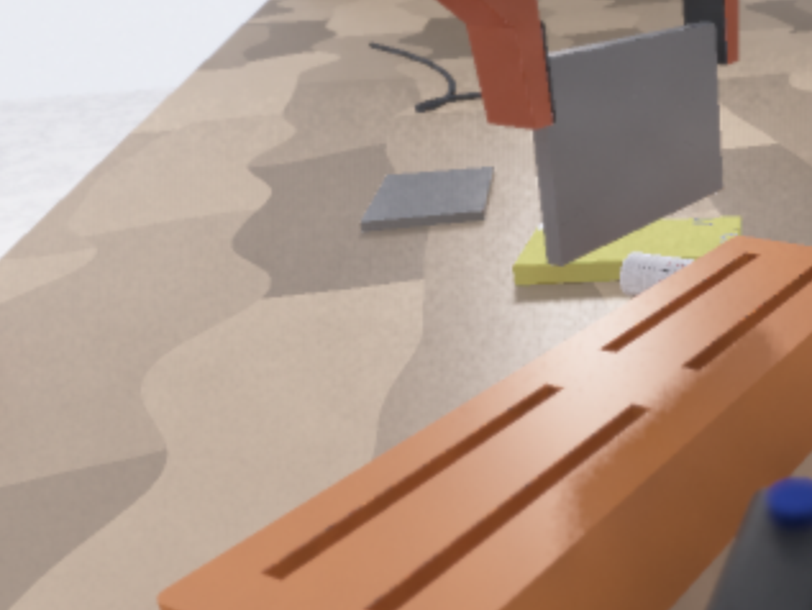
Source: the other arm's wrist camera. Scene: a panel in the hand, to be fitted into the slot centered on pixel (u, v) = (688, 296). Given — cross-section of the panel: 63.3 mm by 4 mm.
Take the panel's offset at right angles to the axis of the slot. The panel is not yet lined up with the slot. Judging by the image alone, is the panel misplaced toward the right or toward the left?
Toward the left
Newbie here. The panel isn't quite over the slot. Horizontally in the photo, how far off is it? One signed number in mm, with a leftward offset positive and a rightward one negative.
+9 mm
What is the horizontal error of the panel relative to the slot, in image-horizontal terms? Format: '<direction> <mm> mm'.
left 9 mm
